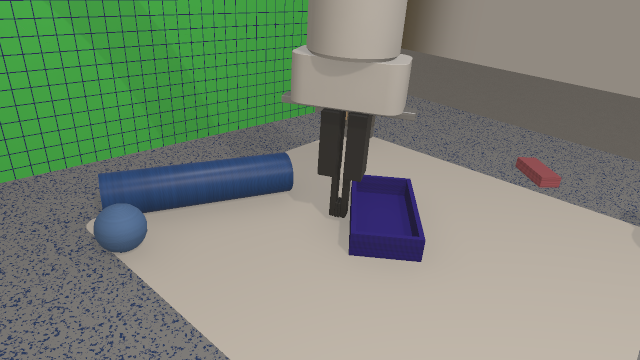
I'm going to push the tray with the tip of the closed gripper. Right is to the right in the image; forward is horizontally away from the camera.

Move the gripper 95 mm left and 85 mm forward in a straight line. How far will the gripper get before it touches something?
About 46 mm
